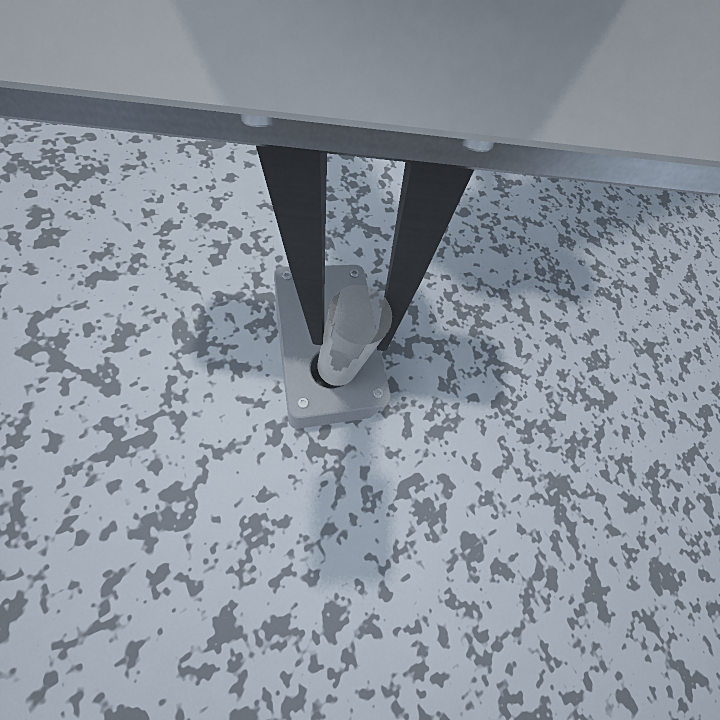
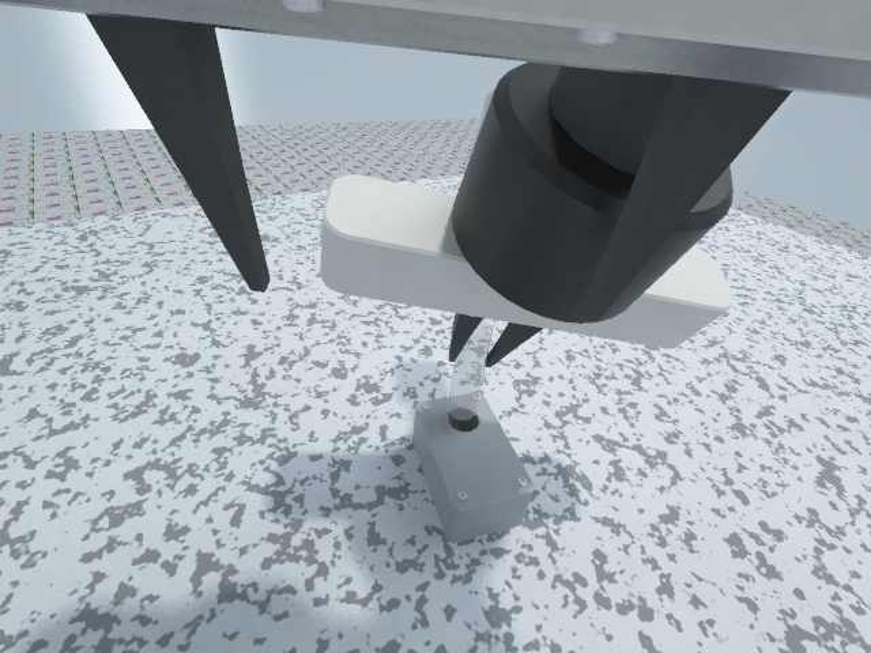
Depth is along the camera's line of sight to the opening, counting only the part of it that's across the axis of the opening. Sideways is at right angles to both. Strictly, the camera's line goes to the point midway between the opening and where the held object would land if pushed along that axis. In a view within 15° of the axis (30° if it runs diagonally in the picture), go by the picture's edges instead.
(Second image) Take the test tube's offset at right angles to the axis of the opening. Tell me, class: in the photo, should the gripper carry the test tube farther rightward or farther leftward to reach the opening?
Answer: It should carry it farther rightward.
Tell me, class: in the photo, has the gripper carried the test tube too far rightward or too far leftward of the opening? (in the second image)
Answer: It has carried it too far leftward.
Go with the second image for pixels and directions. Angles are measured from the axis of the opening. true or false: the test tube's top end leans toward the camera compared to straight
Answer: false
